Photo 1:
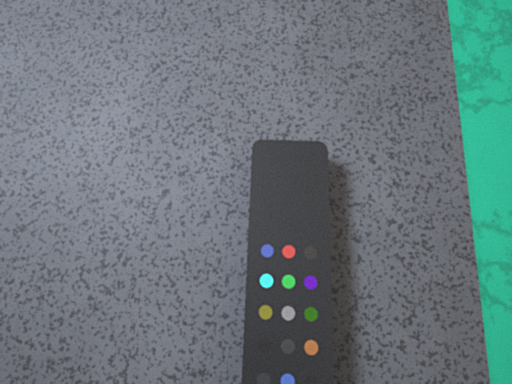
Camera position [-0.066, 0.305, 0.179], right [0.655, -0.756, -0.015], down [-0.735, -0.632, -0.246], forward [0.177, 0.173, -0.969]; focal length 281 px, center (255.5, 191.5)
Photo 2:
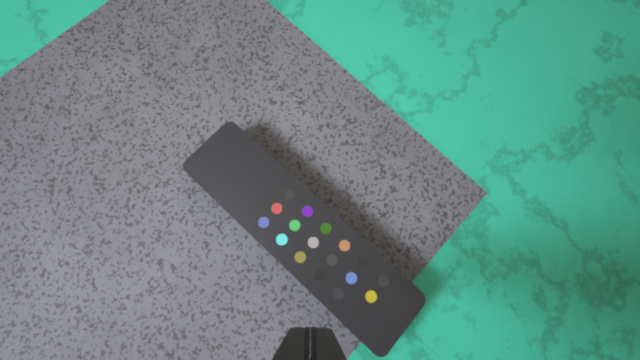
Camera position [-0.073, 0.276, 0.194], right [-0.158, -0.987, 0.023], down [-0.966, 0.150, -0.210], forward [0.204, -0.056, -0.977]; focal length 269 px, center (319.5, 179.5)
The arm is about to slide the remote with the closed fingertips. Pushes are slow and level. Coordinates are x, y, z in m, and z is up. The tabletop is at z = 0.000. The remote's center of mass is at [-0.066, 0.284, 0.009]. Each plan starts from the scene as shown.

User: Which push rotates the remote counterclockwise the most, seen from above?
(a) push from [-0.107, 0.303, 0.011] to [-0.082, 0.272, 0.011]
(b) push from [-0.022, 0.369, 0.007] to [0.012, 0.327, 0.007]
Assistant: (a)
